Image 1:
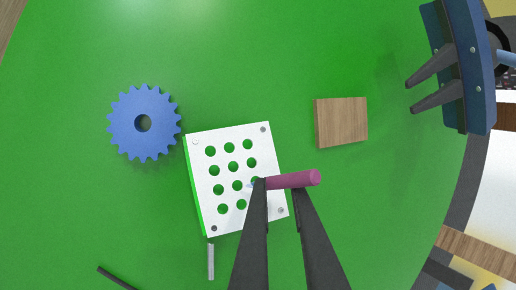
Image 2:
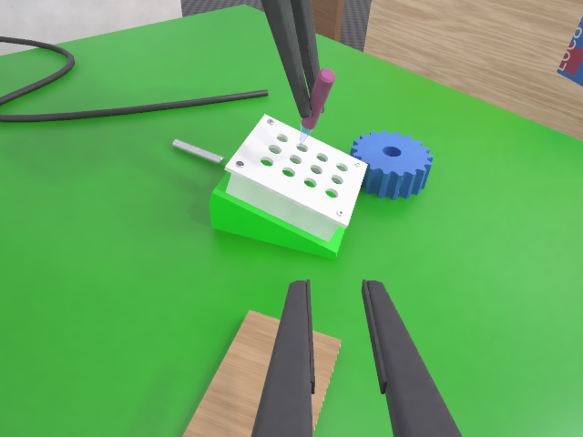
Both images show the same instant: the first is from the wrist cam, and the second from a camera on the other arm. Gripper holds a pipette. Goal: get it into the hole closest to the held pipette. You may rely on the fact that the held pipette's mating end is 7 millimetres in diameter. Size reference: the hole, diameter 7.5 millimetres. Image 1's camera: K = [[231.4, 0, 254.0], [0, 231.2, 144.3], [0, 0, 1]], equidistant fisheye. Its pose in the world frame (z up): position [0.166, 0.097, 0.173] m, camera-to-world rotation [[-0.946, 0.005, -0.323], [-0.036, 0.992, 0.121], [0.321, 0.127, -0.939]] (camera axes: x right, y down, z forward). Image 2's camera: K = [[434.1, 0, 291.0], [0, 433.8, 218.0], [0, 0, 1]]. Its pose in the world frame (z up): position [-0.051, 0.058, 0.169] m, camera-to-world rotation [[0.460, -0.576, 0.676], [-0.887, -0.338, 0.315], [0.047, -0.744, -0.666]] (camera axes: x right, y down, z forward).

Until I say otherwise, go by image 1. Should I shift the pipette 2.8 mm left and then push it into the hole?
Not yet. Tilt the pipette's tail end 20 degrees left and 4 degrees down in the image, pivoting on its tip. Then make that move, and push it straight in.
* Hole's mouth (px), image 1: [237, 185]
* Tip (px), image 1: [246, 186]
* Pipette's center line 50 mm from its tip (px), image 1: [310, 177]
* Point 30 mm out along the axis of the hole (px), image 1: [249, 186]
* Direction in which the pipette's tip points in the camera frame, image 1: [-0.58, 0.21, 0.79]
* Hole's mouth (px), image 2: [295, 159]
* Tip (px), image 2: [300, 144]
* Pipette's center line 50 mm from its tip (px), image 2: [325, 79]
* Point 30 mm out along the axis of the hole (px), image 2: [315, 114]
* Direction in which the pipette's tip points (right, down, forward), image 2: [-0.19, 0.39, 0.90]
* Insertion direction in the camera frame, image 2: [-0.32, 0.65, 0.69]
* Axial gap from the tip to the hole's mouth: 12.2 mm
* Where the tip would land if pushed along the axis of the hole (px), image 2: [293, 161]
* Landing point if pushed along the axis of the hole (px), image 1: [241, 185]
